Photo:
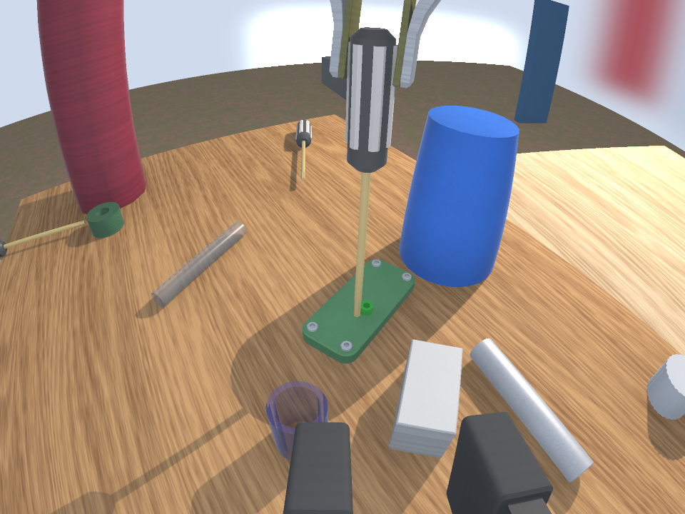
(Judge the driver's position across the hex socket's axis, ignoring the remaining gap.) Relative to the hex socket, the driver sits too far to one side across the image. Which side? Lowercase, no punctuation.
left
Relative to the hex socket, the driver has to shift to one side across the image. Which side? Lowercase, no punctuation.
right
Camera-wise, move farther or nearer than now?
Farther
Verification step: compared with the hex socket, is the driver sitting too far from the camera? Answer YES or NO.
NO
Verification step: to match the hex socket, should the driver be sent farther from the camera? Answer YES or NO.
YES
